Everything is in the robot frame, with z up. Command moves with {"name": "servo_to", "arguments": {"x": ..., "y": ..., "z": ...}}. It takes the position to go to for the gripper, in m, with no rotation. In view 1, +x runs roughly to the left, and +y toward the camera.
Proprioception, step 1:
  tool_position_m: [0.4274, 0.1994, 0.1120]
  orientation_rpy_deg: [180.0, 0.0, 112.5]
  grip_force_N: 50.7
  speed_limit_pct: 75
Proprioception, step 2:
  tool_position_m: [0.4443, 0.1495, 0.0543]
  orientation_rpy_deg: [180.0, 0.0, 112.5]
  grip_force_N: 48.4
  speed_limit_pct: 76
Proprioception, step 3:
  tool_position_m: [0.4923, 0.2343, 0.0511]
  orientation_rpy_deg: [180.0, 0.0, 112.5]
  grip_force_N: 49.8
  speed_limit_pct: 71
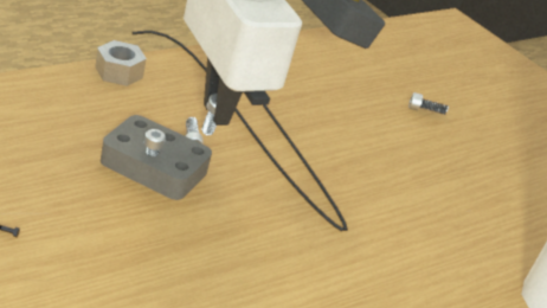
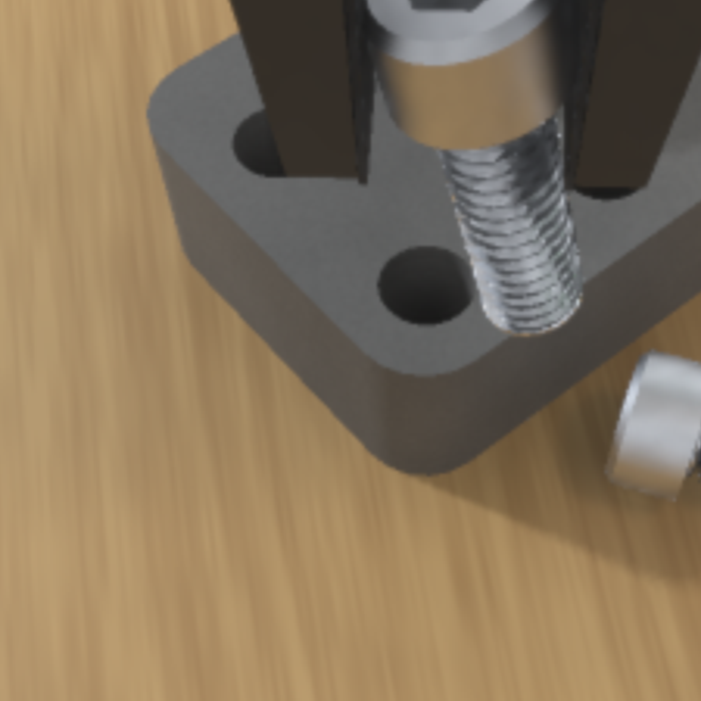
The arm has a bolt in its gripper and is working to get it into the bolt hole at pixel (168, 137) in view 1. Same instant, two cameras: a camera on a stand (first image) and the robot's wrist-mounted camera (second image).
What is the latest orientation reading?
[180.0, 0.0, 112.5]
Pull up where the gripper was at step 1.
[0.4274, 0.1994, 0.1120]
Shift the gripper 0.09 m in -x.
{"name": "servo_to", "arguments": {"x": 0.4023, "y": 0.2343, "z": 0.0511}}
